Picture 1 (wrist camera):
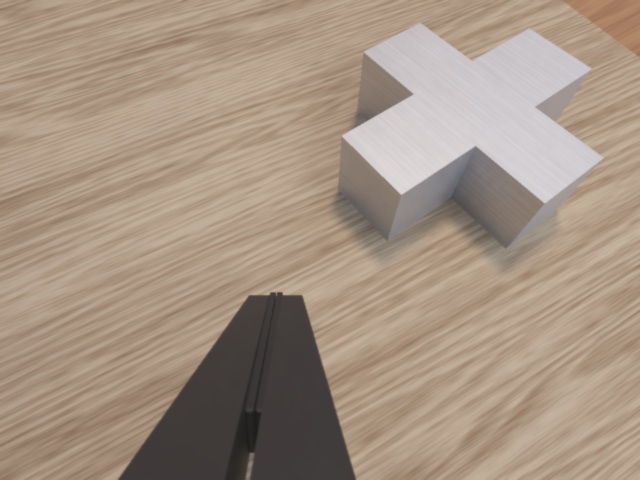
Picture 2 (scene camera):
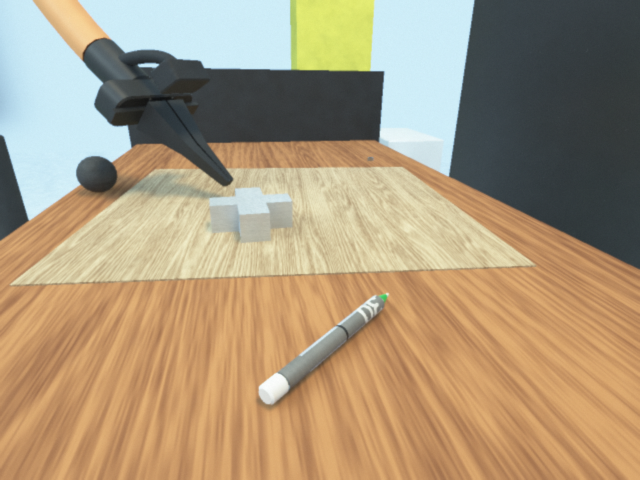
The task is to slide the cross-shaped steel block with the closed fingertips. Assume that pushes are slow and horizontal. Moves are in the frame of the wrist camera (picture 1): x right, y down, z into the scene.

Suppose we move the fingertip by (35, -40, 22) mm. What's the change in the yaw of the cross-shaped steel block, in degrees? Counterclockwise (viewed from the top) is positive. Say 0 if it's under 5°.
0
